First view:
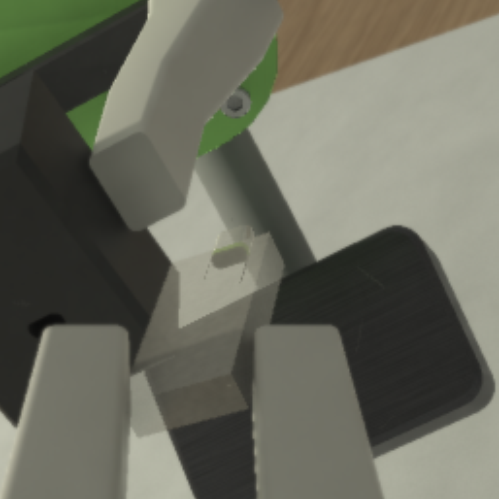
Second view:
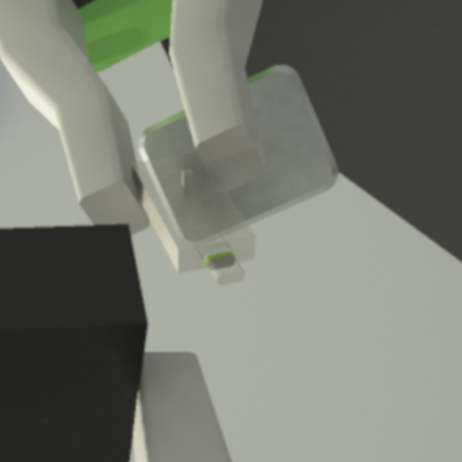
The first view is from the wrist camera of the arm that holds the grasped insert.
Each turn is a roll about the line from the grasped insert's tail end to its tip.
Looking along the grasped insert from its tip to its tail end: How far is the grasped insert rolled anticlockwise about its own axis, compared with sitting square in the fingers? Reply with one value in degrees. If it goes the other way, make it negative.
-24.9
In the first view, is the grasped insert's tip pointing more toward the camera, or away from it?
Away
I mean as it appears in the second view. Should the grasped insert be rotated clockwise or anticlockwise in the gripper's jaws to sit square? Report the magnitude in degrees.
Anticlockwise, 24.9 degrees
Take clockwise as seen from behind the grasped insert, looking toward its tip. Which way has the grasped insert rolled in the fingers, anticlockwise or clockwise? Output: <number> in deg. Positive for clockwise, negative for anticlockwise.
-24.9
